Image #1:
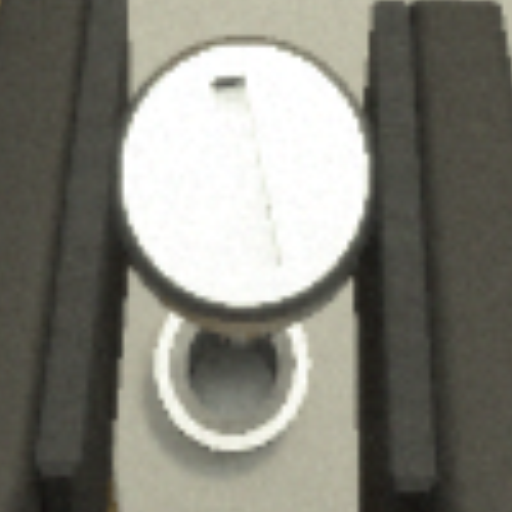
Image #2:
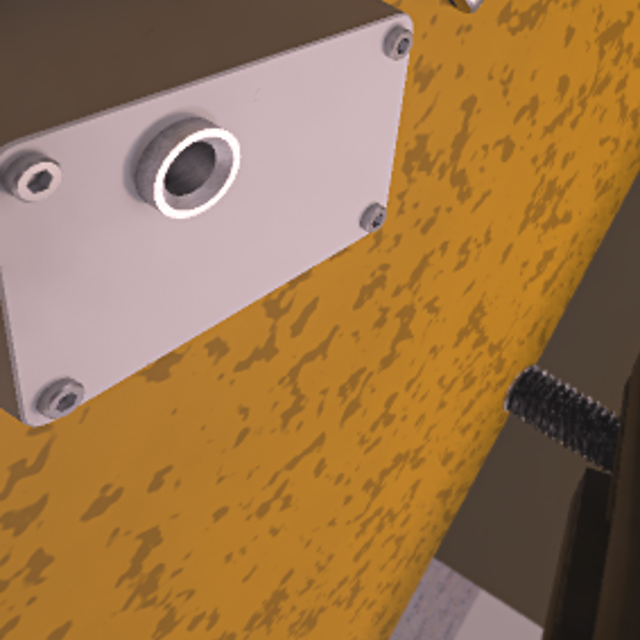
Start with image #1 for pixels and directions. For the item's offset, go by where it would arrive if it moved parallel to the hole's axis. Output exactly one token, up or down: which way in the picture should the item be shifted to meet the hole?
up
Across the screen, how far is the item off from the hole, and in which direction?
0.8 mm to the right
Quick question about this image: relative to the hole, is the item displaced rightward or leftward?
It's displaced rightward.
